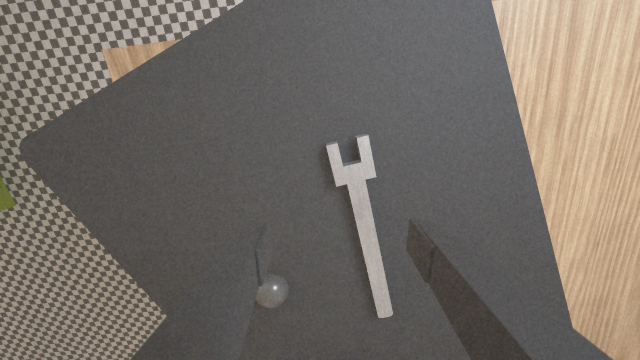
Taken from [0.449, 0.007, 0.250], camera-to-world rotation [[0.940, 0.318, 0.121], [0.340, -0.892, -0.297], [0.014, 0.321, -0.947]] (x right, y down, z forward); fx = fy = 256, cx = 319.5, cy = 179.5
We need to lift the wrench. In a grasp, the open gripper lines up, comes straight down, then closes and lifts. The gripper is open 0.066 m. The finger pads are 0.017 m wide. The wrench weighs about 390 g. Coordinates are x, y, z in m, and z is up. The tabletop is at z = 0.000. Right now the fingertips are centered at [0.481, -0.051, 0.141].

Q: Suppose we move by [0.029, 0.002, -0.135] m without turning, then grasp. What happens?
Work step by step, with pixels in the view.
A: Open fingertips: [322, 170] and [388, 169]
Their height above the table: 0.006 m
Way in: clear.
The fingers overlap it by 0.005 m from their tips.
Width at the pads: 0.044 m
Once gripped, the pads press on it about 5° from head-on.
Weight: about 390 g
Center of mass: [366, 229], 0.069 m horizontally from the middle of where it's gripped
That's more twist than the pads can resist.
Answer: It swings in the fingers, since they grip too far from its center of mass.
